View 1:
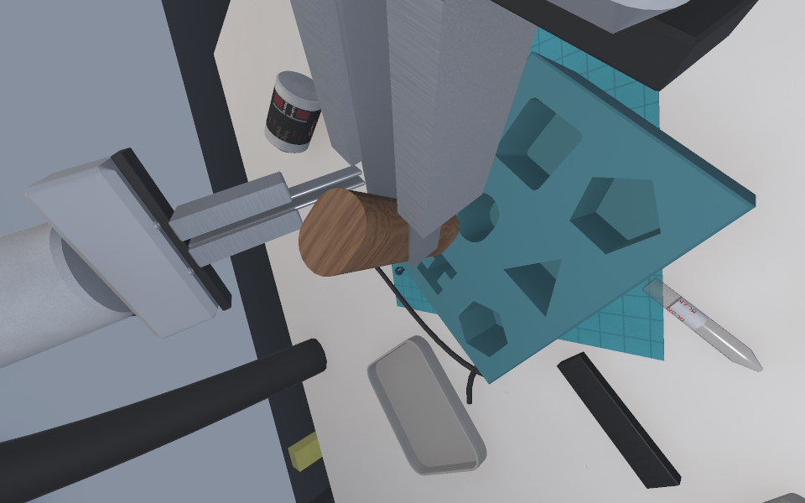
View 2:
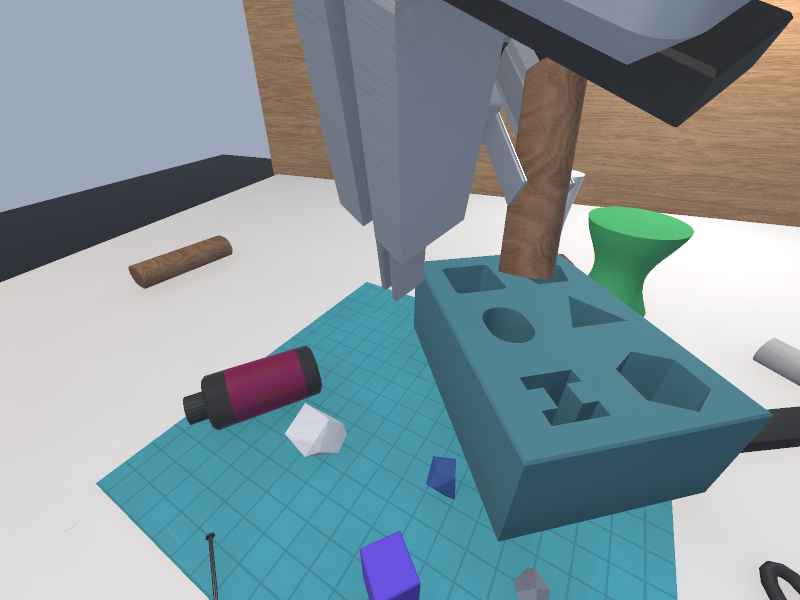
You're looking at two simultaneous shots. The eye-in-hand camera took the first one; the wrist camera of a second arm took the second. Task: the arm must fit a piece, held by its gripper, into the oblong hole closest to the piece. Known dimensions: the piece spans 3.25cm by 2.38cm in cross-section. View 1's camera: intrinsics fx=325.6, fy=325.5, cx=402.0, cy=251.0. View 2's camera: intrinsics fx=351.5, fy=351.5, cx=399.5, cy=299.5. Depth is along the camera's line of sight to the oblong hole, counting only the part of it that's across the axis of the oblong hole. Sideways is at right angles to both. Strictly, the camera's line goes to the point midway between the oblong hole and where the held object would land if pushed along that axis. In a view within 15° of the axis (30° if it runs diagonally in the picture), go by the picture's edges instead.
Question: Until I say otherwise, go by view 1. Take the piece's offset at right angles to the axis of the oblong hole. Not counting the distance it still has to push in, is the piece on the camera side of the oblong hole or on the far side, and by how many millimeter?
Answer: On the far side, 4.6 mm.
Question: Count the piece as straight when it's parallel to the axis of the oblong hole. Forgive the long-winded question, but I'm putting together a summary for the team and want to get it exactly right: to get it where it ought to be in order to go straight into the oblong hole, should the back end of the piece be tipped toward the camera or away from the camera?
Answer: Away
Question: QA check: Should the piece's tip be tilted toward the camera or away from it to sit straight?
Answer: The tip should be tilted 21° toward the camera.
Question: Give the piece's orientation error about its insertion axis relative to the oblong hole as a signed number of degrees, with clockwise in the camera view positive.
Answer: -3°
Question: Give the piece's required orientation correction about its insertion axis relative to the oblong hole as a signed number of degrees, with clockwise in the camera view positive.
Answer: 3°
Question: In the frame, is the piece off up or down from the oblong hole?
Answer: down
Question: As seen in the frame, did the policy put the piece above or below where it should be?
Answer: Below
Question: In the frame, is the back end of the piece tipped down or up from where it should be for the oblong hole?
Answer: up
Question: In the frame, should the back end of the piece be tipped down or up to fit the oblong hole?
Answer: down
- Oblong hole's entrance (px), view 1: (476, 218)
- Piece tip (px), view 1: (436, 231)
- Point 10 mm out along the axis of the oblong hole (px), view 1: (468, 219)
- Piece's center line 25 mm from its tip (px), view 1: (420, 232)
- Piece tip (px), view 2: (524, 274)
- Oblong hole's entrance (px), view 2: (507, 323)
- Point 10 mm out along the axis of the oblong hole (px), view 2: (510, 310)
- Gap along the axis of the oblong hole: 38.4 mm
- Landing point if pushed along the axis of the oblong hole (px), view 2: (512, 329)
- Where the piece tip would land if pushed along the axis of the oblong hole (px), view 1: (472, 223)
